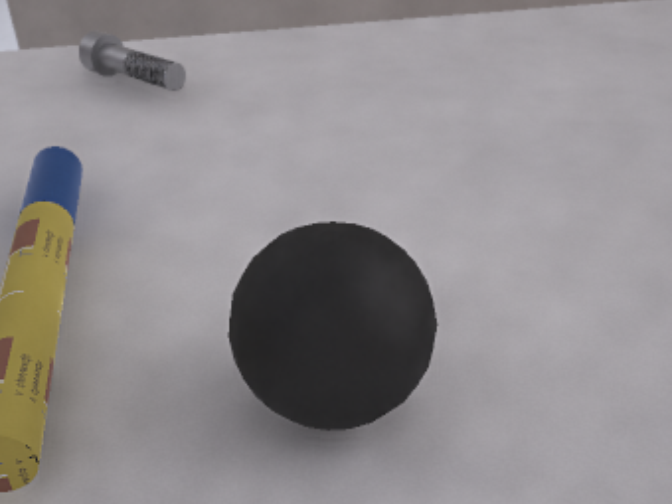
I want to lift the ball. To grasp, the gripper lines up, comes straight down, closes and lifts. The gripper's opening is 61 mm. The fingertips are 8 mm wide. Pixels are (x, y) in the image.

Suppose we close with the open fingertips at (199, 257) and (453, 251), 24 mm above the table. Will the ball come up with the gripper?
No
